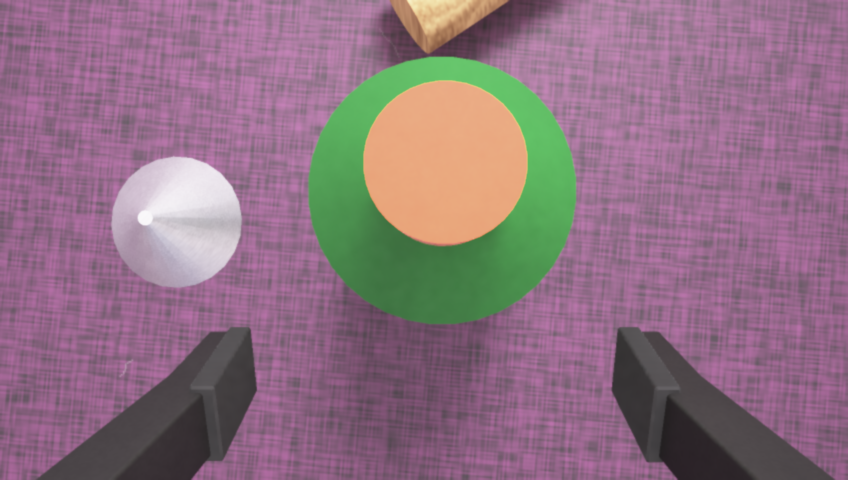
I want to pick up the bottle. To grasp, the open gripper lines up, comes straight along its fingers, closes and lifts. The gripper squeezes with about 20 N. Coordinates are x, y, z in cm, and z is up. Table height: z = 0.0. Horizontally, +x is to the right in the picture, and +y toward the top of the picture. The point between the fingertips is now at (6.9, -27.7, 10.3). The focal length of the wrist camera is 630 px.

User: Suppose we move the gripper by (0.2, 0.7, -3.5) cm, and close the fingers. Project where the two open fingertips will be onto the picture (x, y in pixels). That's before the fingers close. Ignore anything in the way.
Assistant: (292, 317) and (586, 317)

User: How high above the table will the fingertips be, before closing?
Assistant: 6.9 cm

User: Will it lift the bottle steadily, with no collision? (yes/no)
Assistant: no

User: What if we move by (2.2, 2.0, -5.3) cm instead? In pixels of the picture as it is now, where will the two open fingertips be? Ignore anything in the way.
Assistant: (367, 272) and (635, 272)

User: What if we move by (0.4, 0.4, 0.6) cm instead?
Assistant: (265, 345) and (639, 345)

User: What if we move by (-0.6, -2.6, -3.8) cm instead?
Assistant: (268, 425) and (558, 425)

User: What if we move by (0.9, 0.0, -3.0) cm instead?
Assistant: (313, 342) and (615, 343)
